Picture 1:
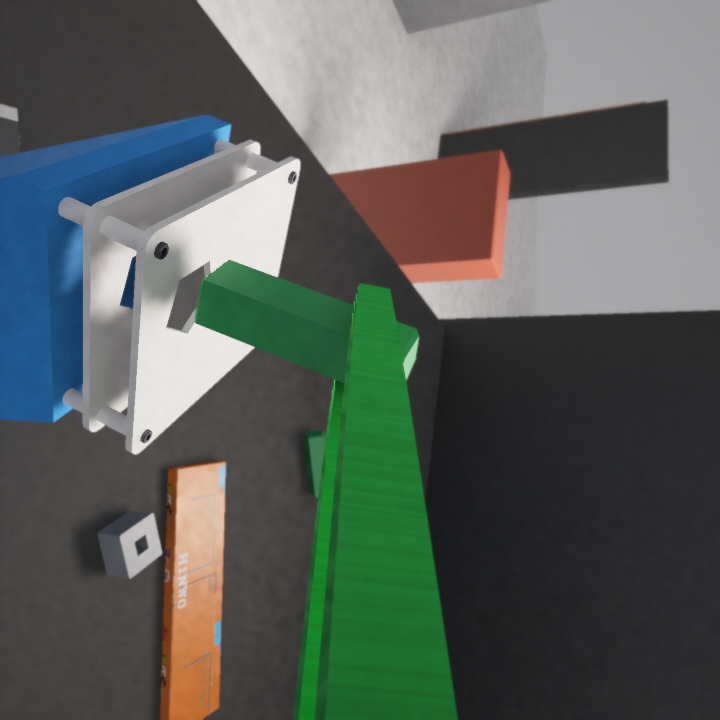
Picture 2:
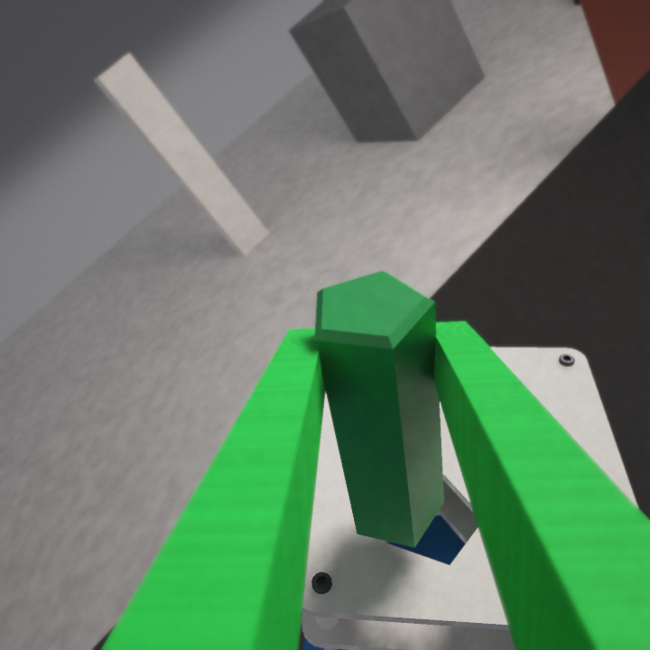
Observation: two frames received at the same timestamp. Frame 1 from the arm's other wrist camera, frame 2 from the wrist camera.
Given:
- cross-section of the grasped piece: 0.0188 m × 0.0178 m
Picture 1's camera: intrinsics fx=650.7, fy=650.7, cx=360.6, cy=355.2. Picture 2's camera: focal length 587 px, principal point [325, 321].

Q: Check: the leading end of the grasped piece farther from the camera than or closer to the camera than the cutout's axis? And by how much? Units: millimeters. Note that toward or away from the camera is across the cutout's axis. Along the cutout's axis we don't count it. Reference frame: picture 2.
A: closer, 4.1 mm
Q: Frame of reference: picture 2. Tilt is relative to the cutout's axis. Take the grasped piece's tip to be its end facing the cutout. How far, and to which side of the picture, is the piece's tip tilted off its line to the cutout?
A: 4.4° to the right
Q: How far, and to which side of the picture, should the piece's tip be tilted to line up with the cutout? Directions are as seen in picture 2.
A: 4.4° to the left
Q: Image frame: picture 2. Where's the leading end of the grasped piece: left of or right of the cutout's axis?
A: left
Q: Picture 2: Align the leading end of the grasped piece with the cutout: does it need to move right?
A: yes
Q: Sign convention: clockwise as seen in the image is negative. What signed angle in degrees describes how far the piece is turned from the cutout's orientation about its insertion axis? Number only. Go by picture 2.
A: 4.6
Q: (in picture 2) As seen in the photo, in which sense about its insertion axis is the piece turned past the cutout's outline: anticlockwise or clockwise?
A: anticlockwise
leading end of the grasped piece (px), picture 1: [212, 294]
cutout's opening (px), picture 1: [191, 299]
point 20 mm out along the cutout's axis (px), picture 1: [256, 329]
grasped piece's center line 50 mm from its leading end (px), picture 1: [391, 363]
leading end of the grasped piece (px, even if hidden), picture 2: [395, 509]
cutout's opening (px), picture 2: [429, 516]
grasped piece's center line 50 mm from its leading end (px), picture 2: [370, 322]
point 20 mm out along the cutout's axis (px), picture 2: [433, 458]
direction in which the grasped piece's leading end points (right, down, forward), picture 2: [0.15, 0.77, 0.62]
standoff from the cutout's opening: 7.9 mm
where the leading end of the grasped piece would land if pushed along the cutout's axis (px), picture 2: [395, 530]
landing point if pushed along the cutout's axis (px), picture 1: [186, 282]
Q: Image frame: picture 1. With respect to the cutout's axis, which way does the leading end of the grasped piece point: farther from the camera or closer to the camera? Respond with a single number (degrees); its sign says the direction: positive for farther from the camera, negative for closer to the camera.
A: 2.7
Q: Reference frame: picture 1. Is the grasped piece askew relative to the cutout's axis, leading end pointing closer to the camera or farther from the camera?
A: farther
